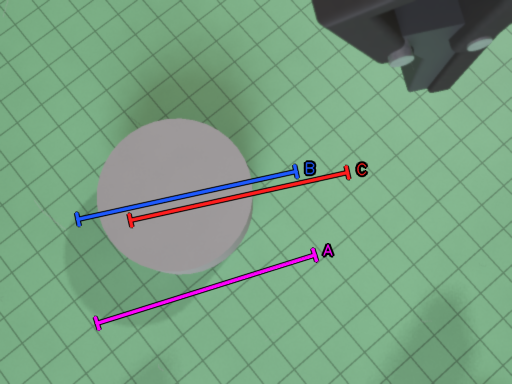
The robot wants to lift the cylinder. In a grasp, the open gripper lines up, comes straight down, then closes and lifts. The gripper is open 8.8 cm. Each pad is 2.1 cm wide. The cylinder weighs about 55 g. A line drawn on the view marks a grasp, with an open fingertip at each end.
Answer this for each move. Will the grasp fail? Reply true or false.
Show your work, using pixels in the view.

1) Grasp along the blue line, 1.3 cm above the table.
Open fingertips: [77, 219] and [295, 171]
Way in: clear.
The fingers overlap it by 1.0 cm from their tips.
Width at the pads: 5.8 cm
Once gripped, the pads press on it head-on.
Weight: about 55 g
Center of mass: [178, 198], 0.0 cm horizontally from the middle of where it's gripped
The pads can hold that.
Answer: false
